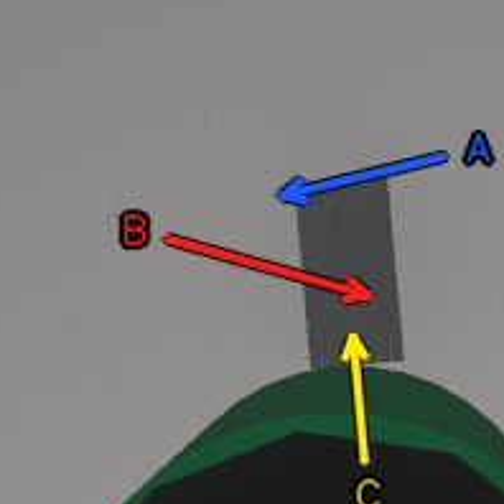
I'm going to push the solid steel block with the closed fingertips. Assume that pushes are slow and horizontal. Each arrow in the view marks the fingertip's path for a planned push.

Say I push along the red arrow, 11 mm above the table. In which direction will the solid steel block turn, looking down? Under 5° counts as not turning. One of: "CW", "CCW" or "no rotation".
CCW
